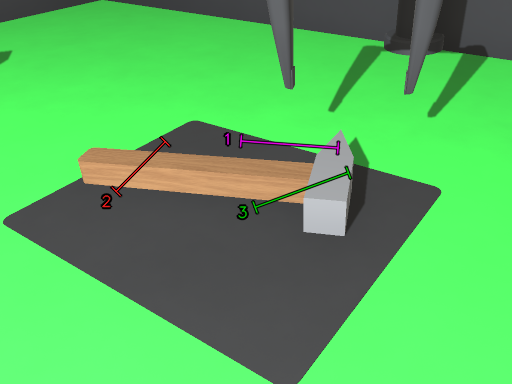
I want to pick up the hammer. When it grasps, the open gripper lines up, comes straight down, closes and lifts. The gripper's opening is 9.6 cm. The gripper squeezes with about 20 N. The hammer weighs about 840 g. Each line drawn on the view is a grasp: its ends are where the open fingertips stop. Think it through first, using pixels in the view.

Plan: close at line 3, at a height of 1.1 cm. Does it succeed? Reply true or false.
Open fingertips: [255, 207] and [348, 172]
Way in: a finger hits the hammer at [351, 153].
Answer: false
